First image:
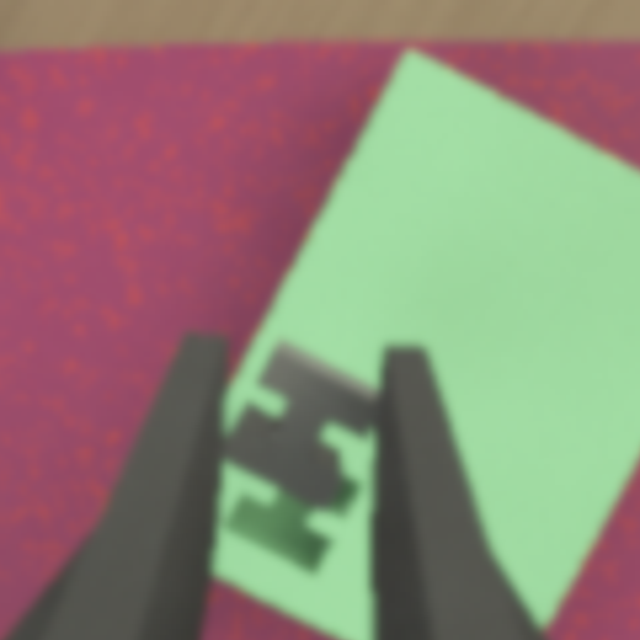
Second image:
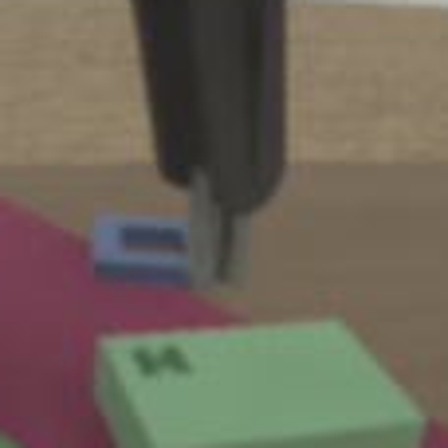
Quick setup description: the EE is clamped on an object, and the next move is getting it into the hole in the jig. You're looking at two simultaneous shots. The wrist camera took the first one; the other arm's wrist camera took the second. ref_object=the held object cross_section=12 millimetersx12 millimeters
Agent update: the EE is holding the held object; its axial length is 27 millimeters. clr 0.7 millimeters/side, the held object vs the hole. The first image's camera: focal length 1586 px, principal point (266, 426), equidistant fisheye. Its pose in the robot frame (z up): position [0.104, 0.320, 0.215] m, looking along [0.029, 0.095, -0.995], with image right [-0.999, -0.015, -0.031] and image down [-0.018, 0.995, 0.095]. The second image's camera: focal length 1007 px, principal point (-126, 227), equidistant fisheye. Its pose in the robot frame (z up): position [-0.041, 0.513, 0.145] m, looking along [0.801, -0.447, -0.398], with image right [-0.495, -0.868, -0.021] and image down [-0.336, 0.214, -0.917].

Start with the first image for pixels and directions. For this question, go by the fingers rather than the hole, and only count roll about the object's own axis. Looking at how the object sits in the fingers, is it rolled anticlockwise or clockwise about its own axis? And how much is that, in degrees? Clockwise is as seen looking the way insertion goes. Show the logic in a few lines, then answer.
Across its tip, its midline runs from (255, 383) to (349, 432)
Square in the fingers, that would run from (249, 405) to (355, 411)
So it's rolled about 24° clockwise
So: 24 degrees clockwise
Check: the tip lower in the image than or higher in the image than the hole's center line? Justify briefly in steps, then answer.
Tip at (302, 408), hole at (293, 506)
Gap along the axis ≈ 19.9 mm
Pushed straight in, it lands at (303, 395)
Its miss has a component of 111.1 px toward the top of the picture
Scale that way ≈ 7.89 px/mm
Offset = 111.1 / 7.89 = 14.1 mm
So: Higher
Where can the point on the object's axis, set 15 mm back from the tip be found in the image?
(301, 420)
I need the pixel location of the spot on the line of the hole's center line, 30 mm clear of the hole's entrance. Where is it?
(289, 546)
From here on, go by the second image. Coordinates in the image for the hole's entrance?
(161, 361)
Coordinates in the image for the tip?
(212, 277)
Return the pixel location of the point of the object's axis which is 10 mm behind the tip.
(216, 240)
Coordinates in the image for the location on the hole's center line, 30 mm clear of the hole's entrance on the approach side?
(174, 251)
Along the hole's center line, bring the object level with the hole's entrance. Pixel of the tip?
(202, 346)
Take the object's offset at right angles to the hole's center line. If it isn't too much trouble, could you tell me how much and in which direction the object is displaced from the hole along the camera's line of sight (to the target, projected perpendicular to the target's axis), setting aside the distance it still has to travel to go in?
10.0 mm away from the camera
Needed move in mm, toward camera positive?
10.0 mm
